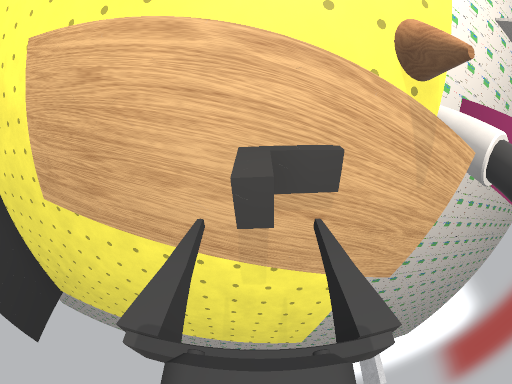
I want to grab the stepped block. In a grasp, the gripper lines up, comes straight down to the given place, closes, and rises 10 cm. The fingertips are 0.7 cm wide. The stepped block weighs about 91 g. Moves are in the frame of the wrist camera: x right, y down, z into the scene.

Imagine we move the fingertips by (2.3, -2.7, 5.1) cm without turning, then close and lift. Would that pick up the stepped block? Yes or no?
No
